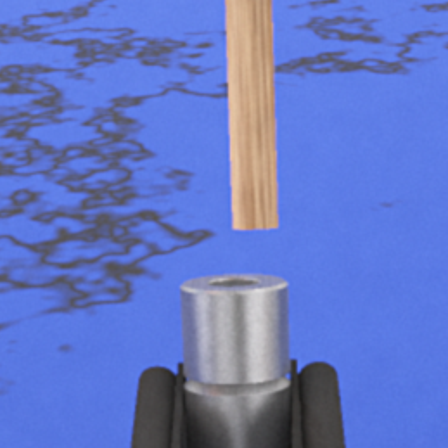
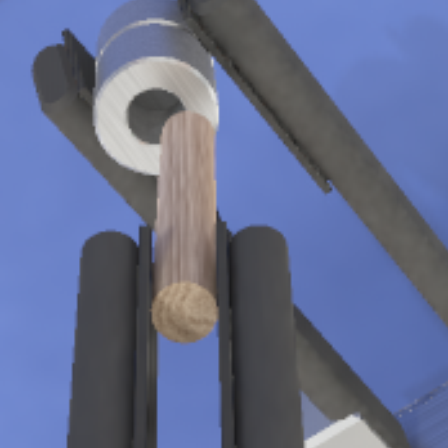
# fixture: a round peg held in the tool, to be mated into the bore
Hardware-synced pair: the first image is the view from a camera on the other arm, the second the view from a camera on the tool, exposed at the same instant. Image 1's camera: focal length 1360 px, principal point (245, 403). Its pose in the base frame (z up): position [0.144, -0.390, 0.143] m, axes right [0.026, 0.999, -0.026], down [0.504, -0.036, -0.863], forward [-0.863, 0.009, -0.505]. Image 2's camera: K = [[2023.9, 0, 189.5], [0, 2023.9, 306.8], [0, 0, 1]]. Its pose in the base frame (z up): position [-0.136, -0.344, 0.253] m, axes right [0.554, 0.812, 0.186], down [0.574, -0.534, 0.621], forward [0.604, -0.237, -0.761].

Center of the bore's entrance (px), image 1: (233, 282)
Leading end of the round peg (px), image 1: (255, 228)
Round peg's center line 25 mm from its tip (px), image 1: (249, 22)
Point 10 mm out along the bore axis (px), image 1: (231, 203)
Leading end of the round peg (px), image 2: (188, 136)
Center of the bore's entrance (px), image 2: (156, 117)
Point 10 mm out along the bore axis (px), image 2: (157, 151)
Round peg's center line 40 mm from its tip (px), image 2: (185, 279)
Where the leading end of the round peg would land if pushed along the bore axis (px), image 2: (186, 113)
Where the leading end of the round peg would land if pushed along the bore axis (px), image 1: (257, 283)
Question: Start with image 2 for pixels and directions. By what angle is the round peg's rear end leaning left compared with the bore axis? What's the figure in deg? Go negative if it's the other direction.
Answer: +1.8
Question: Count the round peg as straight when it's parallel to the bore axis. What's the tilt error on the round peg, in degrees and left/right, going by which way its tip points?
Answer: 1.8° right
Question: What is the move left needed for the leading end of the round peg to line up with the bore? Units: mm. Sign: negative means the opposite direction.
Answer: +3.3
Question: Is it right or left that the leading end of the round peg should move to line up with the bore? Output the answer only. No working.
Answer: Left
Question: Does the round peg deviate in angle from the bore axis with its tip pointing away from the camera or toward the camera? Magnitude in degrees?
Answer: Away, 2.9 deg
